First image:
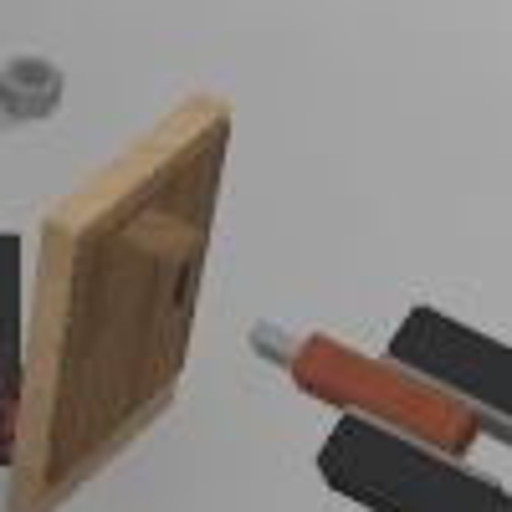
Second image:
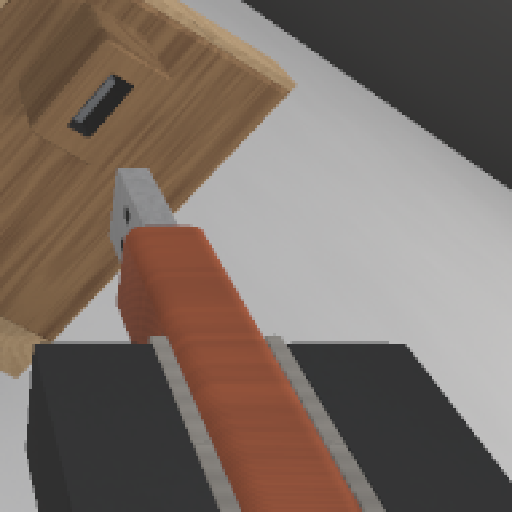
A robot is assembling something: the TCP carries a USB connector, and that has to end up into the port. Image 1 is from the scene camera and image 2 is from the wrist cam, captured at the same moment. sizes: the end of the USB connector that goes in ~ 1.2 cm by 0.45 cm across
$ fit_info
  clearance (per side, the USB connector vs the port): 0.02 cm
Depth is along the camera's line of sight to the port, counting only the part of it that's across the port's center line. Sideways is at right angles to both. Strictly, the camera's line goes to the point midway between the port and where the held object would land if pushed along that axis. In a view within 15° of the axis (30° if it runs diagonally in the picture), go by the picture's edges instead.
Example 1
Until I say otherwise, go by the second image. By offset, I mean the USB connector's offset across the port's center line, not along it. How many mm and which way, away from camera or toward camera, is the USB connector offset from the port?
1.2 mm away from the camera.
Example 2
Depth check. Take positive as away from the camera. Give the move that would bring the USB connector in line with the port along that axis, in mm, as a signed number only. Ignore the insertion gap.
-1.2
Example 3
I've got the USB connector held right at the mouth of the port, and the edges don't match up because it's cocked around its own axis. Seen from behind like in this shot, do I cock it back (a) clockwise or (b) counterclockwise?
a
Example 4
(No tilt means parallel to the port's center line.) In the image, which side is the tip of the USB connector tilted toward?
Left
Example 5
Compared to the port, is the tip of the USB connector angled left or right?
Left.
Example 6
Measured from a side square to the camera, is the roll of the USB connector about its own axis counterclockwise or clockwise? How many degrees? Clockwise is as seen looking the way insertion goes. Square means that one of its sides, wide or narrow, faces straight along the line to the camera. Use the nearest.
Clockwise, 26°
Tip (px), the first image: (257, 336)
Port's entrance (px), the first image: (180, 286)
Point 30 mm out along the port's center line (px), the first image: (296, 349)
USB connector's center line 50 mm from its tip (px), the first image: (463, 438)
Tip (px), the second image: (127, 201)
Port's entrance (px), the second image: (100, 106)
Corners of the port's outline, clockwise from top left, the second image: (111, 72), (135, 86), (89, 139), (66, 125)
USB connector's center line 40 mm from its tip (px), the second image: (266, 497)
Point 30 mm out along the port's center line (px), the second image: (159, 241)
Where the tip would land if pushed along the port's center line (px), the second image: (92, 115)
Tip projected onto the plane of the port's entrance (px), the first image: (179, 293)
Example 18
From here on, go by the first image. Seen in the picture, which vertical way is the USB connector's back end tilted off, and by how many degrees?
Up, 2°
